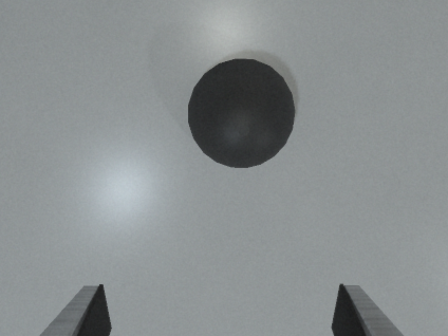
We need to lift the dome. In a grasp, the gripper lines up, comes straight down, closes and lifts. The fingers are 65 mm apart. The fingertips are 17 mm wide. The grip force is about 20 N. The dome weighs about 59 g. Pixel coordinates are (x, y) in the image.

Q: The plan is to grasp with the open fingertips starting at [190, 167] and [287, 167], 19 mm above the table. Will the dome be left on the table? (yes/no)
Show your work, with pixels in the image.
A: Way in: clear.
The fingers overlap it by 9 mm from their tips.
They meet a corner or a slope.
That's too steep for friction to hold.
Answer: yes
